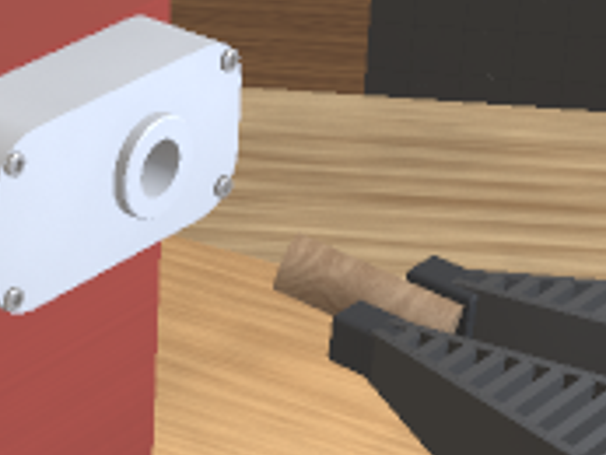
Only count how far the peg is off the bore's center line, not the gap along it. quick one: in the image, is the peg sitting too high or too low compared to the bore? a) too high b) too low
b
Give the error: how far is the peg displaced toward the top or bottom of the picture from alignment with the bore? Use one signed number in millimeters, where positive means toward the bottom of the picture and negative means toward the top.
+8.6 mm
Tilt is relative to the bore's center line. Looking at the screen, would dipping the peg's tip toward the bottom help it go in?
Yes
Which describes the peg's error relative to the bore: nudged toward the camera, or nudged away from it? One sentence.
It's nudged away from the camera.
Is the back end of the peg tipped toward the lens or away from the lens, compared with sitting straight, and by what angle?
Away from the lens, 21°
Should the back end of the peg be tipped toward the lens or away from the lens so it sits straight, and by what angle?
Toward the lens, 21°
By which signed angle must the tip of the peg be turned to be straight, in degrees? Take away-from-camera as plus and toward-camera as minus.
+21°
